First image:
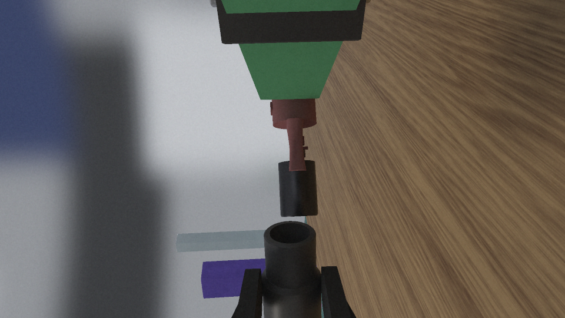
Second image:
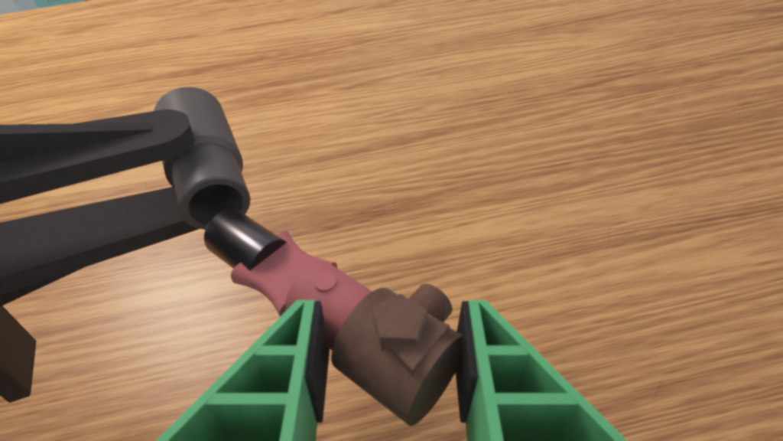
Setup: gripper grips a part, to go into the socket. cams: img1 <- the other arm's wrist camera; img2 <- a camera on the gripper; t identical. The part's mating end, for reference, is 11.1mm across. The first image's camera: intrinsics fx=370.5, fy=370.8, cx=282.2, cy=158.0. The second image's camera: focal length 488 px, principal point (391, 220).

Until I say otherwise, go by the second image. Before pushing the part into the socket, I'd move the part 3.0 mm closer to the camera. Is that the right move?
Not yet. Tilt the part's rear end 26 degrees left, pivoting on its tip. Then make that move, and slide it straight in.
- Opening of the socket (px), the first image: (289, 232)
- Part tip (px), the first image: (299, 216)
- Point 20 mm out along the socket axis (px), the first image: (287, 169)
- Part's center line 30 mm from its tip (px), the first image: (294, 116)
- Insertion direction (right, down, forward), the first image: [0.04, 0.95, 0.31]
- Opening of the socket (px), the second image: (216, 205)
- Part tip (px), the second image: (224, 230)
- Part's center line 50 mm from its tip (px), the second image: (397, 352)
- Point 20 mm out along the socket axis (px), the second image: (235, 266)
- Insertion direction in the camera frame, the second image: [-0.42, -0.64, 0.64]
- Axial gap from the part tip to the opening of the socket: 5.4 mm
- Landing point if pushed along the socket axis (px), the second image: (219, 214)
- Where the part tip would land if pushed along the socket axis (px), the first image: (299, 232)
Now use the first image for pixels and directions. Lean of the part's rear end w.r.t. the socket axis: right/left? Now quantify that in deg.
Left, 1 degree
